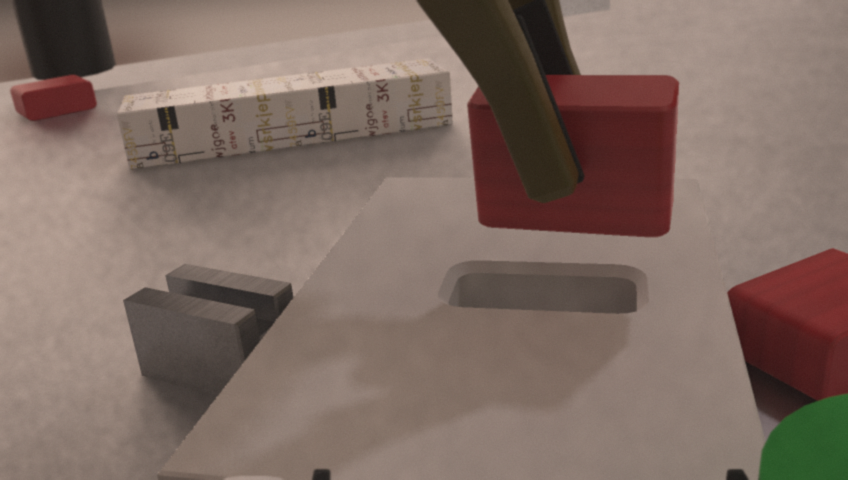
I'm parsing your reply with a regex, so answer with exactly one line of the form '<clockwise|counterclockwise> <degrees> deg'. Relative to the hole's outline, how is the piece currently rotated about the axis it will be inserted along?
clockwise 6 deg
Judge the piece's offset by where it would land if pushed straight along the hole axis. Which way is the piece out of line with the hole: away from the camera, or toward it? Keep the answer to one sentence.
It is out of line toward the camera.
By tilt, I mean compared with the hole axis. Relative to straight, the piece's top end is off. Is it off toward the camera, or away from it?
toward
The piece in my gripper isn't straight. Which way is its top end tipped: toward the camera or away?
Toward the camera.
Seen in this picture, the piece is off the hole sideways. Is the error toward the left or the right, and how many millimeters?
Toward the right, 6.2 mm
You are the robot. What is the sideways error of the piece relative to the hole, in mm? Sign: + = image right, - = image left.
+6.2 mm
